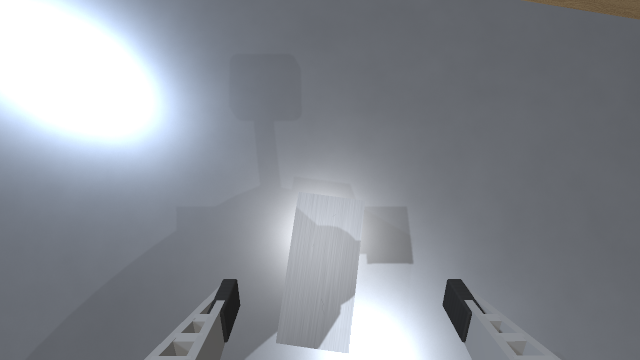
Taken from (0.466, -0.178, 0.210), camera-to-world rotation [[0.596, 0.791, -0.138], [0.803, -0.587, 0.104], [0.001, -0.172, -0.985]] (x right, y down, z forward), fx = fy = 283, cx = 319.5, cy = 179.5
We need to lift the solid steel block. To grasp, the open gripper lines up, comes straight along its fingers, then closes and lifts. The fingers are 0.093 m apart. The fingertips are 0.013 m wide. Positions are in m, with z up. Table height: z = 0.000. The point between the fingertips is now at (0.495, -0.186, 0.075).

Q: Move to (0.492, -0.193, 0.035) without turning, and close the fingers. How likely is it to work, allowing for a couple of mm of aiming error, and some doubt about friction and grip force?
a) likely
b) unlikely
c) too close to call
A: c
